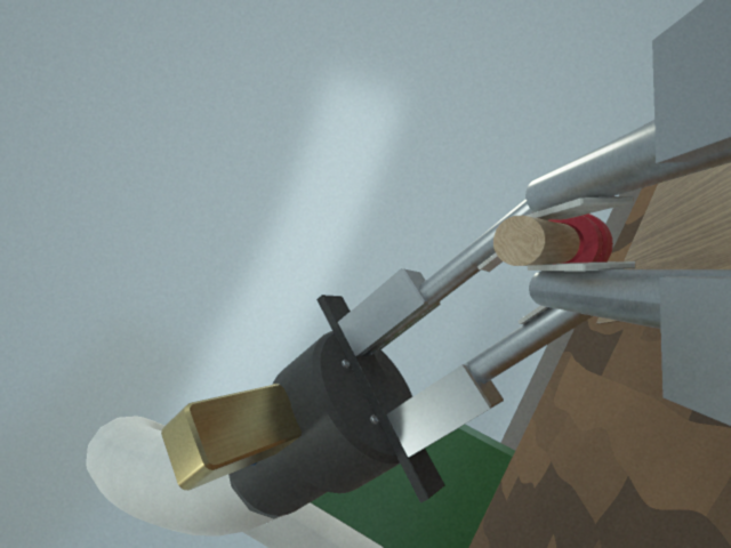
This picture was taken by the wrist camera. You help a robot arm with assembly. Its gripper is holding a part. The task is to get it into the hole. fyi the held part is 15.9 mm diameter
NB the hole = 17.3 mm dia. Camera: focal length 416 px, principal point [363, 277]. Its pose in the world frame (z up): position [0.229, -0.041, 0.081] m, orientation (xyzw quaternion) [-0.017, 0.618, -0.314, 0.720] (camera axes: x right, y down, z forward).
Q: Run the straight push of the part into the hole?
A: Yes. It's lined up and straight, so push it straight in.
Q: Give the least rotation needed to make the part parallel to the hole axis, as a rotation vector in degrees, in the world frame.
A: [0, 0, 0]
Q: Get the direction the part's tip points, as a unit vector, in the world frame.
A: [0.70, -0.62, -0.36]
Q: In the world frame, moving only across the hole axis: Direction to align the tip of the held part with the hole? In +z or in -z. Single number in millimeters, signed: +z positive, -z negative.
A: 0
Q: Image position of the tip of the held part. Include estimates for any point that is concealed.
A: [557, 243]
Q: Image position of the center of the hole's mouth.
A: [560, 244]
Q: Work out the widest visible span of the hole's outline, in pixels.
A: 46 px
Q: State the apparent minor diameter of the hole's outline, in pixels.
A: 42 px
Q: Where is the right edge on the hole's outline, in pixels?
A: [584, 243]
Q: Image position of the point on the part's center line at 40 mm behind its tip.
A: [524, 241]
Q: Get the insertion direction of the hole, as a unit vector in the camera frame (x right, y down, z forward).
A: [0.63, -0.04, 0.78]
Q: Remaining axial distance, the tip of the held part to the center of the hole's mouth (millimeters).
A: Can't tell exactly when looking along the axis: roughly 0 to 12 mm. A look from the side would settle it.
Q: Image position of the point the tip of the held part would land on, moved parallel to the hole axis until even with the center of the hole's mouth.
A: [561, 243]
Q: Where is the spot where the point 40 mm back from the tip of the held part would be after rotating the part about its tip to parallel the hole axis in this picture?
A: [524, 241]
